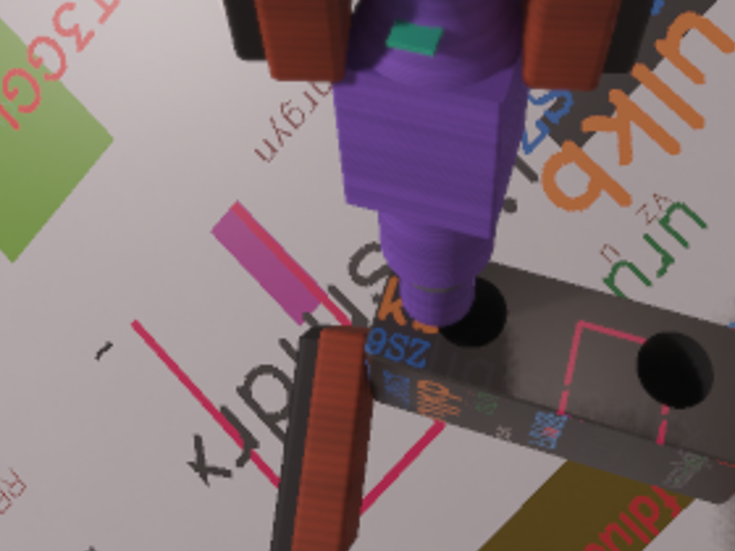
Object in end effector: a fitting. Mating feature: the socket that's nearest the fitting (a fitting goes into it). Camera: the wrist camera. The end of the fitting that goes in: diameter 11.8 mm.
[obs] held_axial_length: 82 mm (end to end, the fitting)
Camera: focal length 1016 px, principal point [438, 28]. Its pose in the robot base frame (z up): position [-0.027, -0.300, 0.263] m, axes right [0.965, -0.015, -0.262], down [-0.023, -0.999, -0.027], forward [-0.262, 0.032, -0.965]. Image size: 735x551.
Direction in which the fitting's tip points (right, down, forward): [0.00, 0.68, 0.73]
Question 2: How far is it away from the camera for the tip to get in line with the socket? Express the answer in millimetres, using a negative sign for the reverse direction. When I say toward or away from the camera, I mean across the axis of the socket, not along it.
-1.5
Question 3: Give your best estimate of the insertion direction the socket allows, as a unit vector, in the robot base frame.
[-0.25, -0.57, -0.79]
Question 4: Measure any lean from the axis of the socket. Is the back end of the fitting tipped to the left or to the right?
left
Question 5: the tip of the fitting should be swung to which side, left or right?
left
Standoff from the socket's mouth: 1.9 mm
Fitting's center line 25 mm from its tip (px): [437, 209]
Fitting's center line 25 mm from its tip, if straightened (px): [441, 227]
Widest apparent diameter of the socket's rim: 75 px
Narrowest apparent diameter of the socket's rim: 72 px
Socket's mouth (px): [470, 311]
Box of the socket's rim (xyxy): [432, 275, 507, 348]
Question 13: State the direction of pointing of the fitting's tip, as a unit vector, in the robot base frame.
[-0.21, -0.66, -0.72]
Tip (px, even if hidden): [437, 294]
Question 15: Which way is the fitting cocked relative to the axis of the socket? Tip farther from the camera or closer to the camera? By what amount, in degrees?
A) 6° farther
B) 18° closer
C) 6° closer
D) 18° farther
C
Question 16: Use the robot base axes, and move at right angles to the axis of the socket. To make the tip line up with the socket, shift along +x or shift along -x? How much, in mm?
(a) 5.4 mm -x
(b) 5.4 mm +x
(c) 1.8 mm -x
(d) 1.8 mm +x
b
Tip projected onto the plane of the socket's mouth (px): [437, 299]
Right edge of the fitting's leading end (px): [471, 297]
